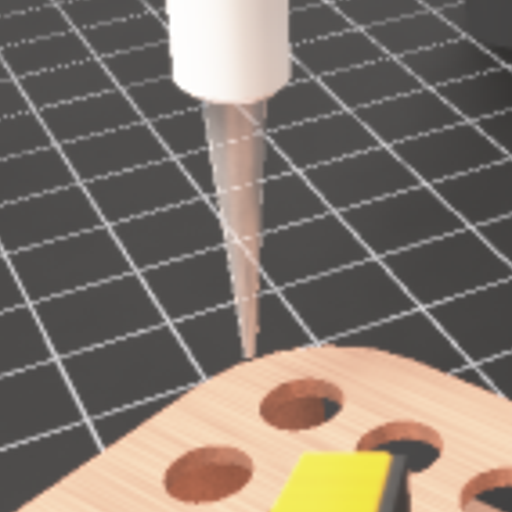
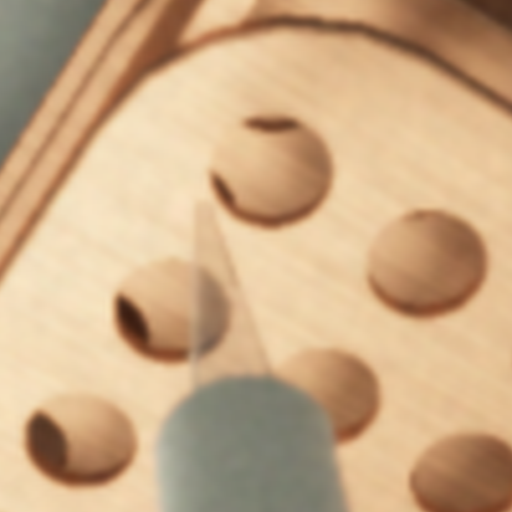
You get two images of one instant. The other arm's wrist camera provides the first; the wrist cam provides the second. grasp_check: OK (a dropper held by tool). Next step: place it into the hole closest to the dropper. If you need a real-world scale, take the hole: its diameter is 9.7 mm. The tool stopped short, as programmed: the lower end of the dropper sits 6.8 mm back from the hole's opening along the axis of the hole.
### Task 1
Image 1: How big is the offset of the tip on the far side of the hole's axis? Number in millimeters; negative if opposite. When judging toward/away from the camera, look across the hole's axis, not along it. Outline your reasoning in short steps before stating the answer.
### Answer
Image 1: tip at (250, 354), hole at (301, 404)
Image 2: tip at (203, 207), hole at (271, 173)
Let g be the gap along the axis, d the offset away from image 1's camera, and s the offset to the right in image 1
s ≈ -4.7 mm
In image 1 it looks 6.5 mm out along the axis: 0.8 g + 0.6 d + 0.01 s = 6.5
In image 2 it looks 2.6 mm out along the axis: 0.42 g - 0.86 d - 0.28 s = 2.6
Solving: g = 6.8 mm, d = 1.8 mm
Final answer: 1.8

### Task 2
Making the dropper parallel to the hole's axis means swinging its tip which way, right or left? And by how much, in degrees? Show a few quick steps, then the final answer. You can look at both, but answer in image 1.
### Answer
Tip at (250, 354)
30 mm back along its center line: (235, 112)
If it were straight, that would be at (202, 112)
The difference has a component of 31.8 px right
At about 10.24 px/mm, that's 31.8 / 10.24 = 3.1 mm
Its tail end leans asin(3.1 / 30) = 6° that way, so its tip points left
Final answer: 6° right

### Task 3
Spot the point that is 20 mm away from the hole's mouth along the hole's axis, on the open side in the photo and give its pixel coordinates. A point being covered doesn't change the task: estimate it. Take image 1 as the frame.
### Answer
(276, 256)

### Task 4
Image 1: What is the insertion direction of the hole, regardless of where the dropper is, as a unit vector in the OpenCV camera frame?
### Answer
[0.04, 0.81, 0.59]

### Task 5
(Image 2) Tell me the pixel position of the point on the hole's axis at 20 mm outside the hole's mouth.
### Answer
(269, 297)

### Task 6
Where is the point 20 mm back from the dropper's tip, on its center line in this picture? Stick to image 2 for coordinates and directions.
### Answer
(224, 338)

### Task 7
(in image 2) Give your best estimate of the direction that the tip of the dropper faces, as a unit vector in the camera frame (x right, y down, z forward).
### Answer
[-0.05, -0.55, 0.83]

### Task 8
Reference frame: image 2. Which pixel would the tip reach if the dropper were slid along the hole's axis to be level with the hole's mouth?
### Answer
(206, 168)

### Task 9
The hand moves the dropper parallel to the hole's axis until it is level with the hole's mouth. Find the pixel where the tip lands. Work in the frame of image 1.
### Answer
(259, 402)

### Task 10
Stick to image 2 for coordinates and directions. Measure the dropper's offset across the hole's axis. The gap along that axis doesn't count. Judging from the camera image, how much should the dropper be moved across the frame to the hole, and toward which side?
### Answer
5.0 mm toward the right

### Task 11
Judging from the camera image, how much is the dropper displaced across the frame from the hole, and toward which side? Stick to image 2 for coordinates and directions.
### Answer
5.0 mm toward the left
